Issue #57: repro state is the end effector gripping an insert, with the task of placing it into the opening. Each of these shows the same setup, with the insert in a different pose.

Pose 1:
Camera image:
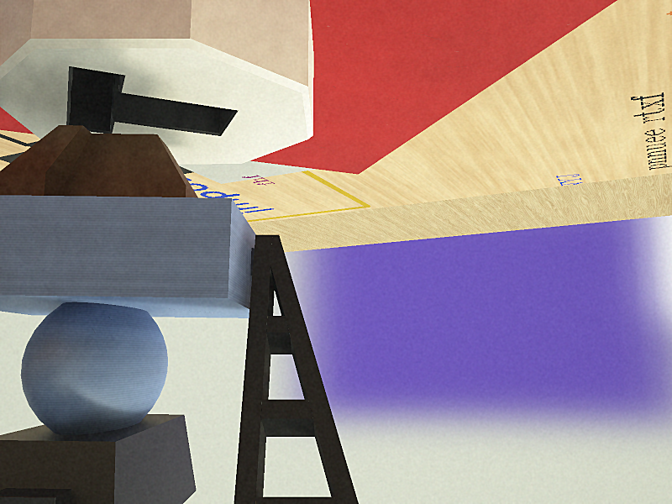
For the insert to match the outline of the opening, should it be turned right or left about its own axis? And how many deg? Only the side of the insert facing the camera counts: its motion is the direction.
right, 22°

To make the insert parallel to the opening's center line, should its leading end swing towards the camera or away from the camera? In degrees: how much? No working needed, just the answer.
away, 2°
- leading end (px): (119, 140)
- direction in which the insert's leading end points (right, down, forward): [0.01, -0.99, 0.15]

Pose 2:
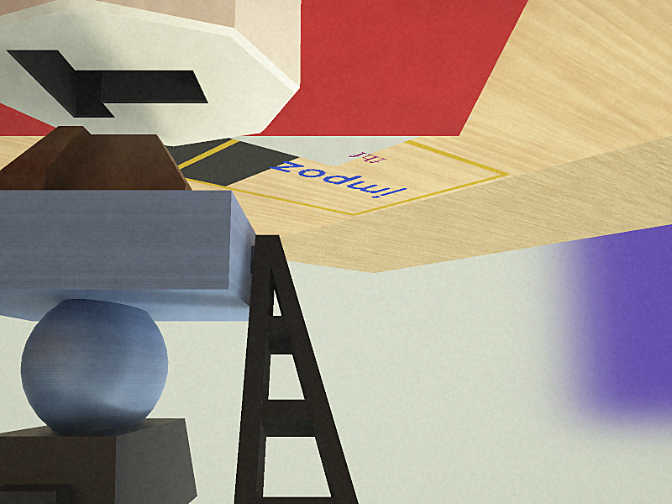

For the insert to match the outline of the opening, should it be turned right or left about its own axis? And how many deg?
0°

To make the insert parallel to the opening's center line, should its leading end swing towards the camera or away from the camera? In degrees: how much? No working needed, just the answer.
0°
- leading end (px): (119, 141)
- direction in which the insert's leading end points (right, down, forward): [0.00, -0.98, 0.18]

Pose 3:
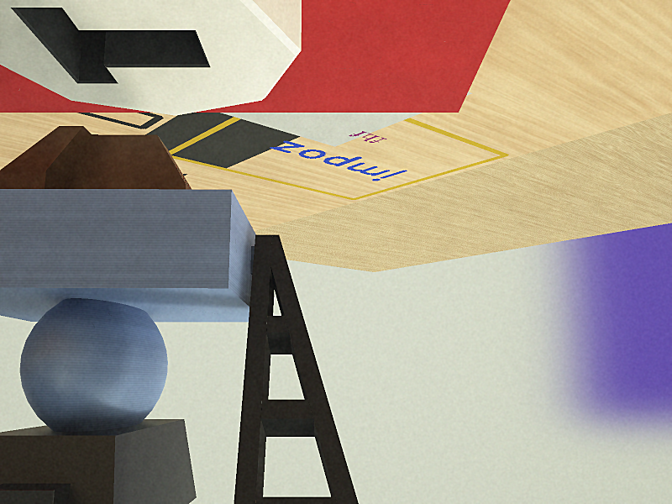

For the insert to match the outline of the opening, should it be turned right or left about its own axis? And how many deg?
0°

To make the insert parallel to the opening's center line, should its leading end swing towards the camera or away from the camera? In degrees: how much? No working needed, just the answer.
0°
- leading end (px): (119, 142)
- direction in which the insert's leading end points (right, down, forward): [0.00, -0.98, 0.19]

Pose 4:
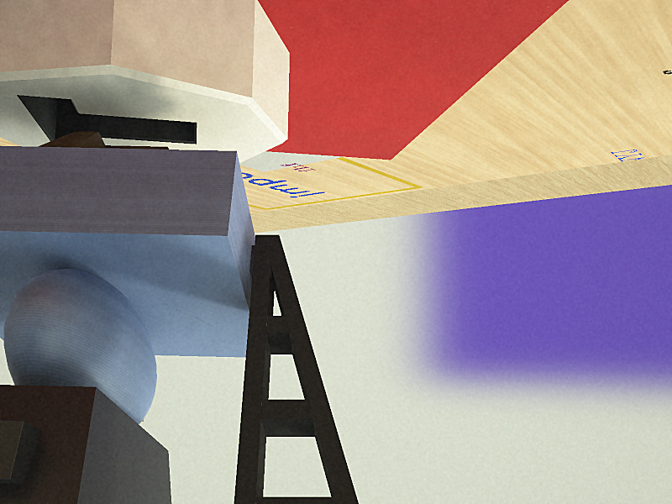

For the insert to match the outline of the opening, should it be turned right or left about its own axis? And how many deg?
right, 12°

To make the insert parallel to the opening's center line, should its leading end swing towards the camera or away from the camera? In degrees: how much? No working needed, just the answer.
towards, 19°
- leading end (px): (130, 157)
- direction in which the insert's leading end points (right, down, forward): [0.02, -0.89, 0.46]

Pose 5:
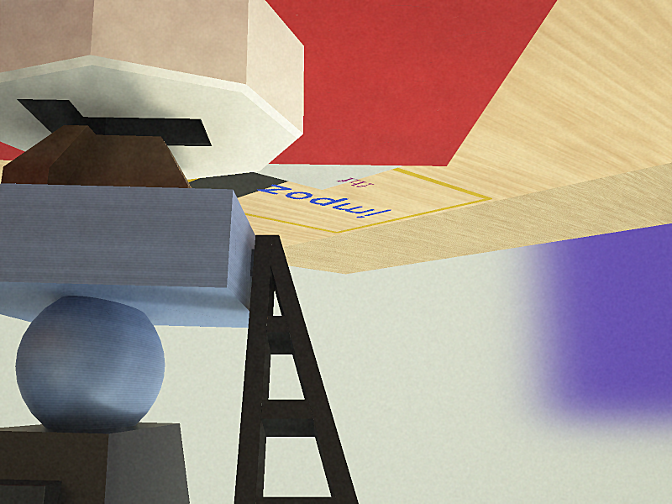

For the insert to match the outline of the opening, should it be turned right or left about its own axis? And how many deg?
right, 3°

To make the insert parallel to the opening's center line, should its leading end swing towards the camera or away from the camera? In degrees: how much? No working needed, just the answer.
towards, 1°
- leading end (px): (123, 143)
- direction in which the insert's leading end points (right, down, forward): [0.03, -0.98, 0.22]

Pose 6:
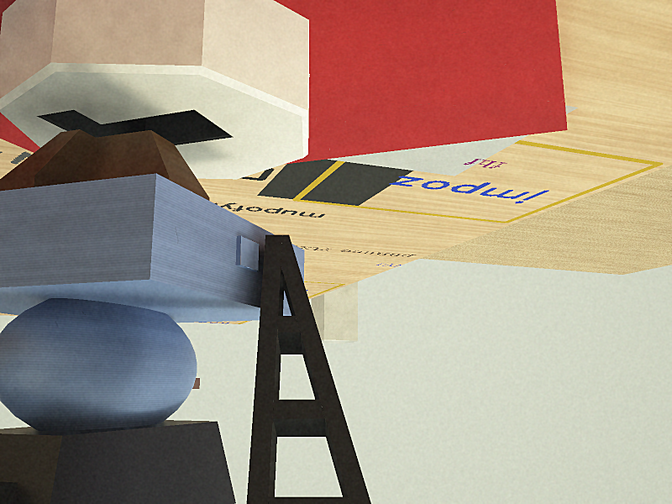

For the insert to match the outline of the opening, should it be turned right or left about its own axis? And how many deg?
left, 1°

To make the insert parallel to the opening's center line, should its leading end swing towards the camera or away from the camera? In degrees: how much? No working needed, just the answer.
0°
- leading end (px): (125, 142)
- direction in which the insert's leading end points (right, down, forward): [0.00, -0.98, 0.20]

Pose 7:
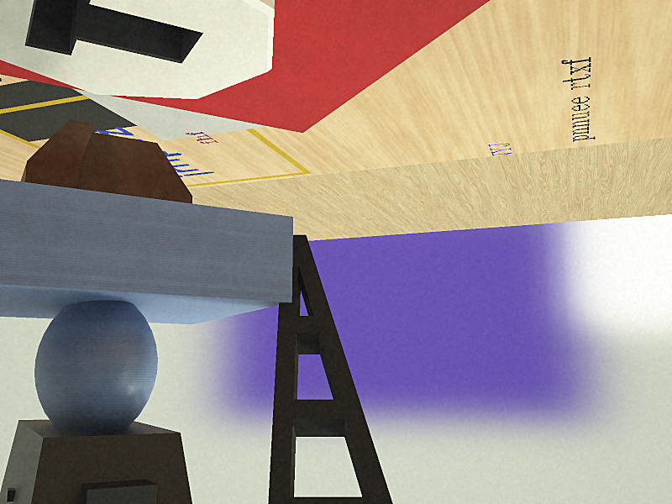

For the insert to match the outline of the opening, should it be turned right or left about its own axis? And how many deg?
0°

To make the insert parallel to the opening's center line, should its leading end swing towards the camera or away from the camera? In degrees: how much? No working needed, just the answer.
0°
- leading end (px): (109, 141)
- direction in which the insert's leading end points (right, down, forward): [0.00, -0.98, 0.18]

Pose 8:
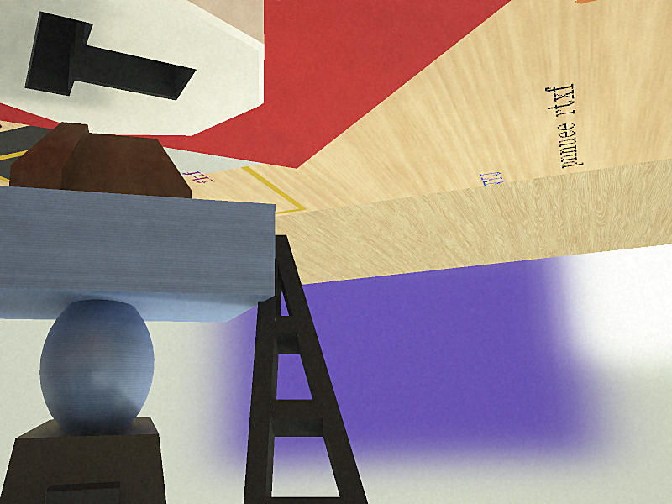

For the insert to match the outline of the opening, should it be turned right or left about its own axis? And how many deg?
right, 12°

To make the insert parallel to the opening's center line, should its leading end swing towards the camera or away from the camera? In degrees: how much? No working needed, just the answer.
away, 4°
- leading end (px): (112, 141)
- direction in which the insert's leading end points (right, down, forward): [-0.01, -0.98, 0.18]
